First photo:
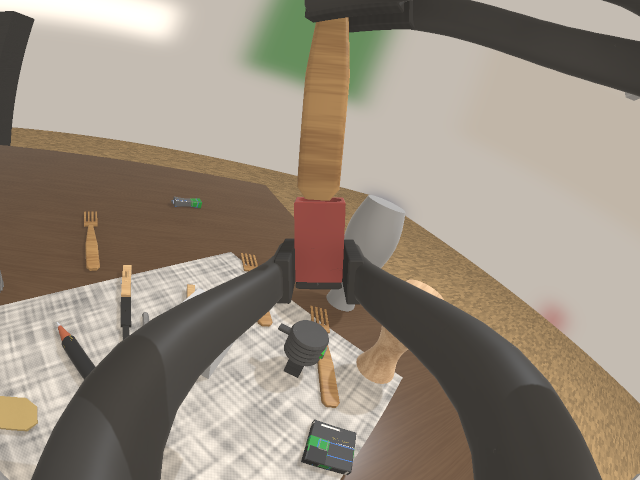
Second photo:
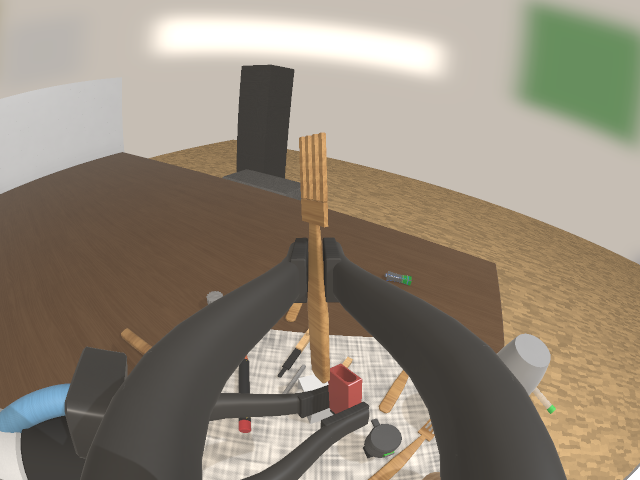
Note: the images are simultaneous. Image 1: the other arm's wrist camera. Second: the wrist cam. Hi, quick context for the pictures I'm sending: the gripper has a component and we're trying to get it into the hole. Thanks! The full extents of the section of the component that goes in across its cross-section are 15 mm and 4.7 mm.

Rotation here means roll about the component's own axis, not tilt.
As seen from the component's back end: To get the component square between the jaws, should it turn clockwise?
Yes
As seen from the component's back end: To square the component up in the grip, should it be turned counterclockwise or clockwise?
Clockwise
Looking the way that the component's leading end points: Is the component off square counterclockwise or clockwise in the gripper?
Counterclockwise
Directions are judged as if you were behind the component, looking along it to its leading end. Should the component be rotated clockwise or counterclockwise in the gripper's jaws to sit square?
Clockwise
